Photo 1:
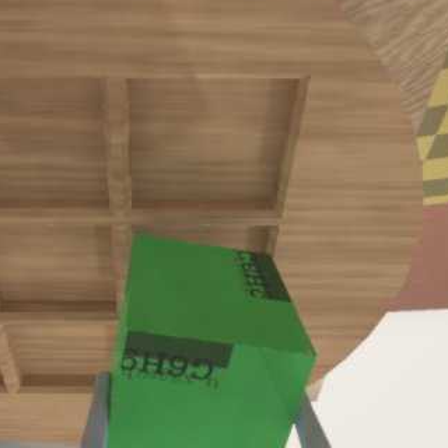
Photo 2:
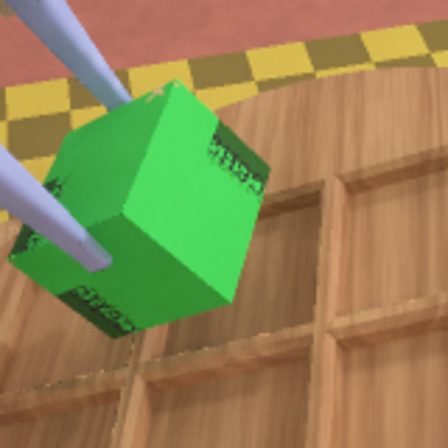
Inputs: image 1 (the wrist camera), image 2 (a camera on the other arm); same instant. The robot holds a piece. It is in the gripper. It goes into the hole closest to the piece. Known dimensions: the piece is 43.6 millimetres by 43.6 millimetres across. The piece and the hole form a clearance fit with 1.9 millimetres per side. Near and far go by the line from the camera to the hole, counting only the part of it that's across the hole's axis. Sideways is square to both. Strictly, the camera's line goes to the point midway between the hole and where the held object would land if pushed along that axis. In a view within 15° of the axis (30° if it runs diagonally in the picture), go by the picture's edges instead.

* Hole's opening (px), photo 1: (198,277)
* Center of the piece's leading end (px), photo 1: (189,301)
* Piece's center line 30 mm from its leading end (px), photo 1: (199,386)
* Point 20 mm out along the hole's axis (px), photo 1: (204,330)
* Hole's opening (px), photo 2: (234,267)
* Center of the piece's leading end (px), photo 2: (192,253)
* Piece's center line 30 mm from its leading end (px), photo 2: (113,186)
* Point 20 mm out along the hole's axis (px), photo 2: (200,220)
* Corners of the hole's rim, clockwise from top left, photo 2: (174,225), (318,185), (307,318), (145,356)
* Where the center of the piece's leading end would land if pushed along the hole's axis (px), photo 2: (216,284)
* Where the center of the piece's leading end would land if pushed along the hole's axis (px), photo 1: (186,267)
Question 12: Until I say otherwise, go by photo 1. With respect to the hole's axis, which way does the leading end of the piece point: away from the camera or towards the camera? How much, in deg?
Away, 14°
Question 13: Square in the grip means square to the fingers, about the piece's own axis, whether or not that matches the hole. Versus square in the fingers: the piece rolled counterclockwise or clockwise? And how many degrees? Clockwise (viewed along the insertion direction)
Clockwise, 9°
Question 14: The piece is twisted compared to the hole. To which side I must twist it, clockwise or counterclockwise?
Counterclockwise
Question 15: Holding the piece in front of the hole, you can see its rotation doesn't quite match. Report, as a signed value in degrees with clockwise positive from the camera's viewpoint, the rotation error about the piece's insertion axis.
+9 degrees
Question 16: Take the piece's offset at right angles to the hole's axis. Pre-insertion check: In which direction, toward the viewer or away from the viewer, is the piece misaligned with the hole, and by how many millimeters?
Toward the viewer, 5.6 mm
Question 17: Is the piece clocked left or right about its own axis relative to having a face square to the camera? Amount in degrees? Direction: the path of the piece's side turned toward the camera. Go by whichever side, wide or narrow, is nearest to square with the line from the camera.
Right, 17°
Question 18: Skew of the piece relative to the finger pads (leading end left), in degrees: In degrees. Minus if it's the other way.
0
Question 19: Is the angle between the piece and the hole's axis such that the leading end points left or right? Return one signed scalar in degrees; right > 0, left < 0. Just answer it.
-2
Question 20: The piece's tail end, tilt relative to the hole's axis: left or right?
Right
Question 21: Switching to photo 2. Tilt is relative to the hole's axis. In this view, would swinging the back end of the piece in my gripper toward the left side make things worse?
Yes
